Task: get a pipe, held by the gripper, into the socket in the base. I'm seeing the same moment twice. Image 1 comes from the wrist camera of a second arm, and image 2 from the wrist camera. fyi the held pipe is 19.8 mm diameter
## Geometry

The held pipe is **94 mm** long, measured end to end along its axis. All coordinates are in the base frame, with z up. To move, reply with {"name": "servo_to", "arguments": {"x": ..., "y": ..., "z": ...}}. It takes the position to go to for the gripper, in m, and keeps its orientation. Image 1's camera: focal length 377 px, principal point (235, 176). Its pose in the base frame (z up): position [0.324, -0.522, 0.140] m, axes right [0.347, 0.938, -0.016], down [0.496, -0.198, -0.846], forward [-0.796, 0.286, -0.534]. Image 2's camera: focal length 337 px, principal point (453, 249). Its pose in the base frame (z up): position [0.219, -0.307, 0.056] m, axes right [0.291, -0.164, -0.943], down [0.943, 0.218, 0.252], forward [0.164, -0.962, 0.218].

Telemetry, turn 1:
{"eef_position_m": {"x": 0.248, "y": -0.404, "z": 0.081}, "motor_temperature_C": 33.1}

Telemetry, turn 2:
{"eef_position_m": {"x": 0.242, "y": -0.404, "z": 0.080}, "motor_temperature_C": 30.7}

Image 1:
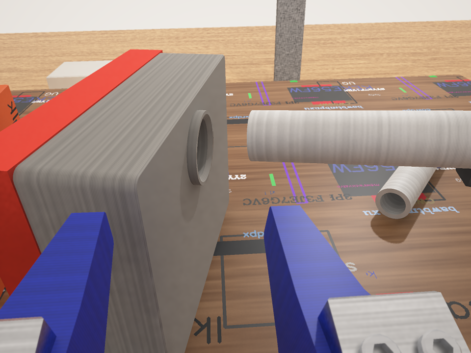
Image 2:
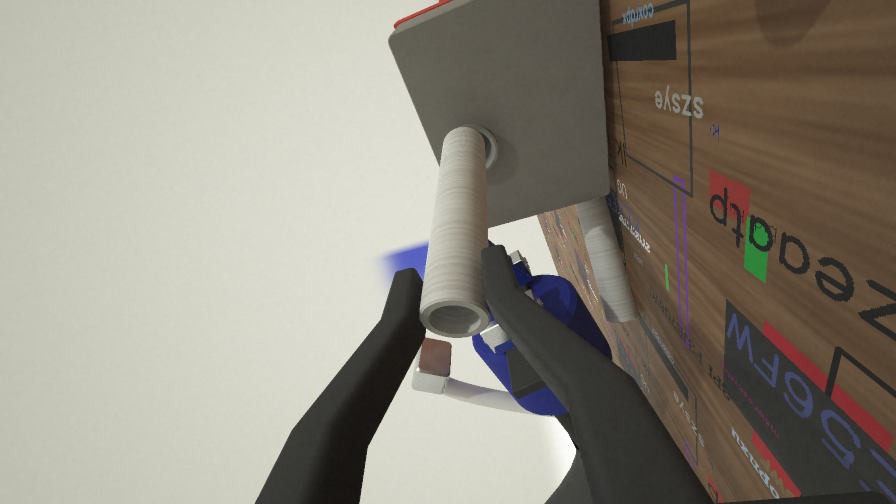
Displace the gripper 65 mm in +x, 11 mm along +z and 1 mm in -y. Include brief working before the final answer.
Now at {"x": 0.242, "y": -0.404, "z": 0.080}
Move by {"x": 0.065, "y": -0.001, "z": 0.011}
x: 0.242 + 0.065 = 0.307
y: -0.404 - 0.001 = -0.405
z: 0.080 + 0.011 = 0.091
=> {"name": "servo_to", "arguments": {"x": 0.307, "y": -0.405, "z": 0.091}}

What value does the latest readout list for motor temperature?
30.7 C

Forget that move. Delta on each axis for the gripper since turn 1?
{"x": -0.006, "y": 0.000, "z": -0.001}
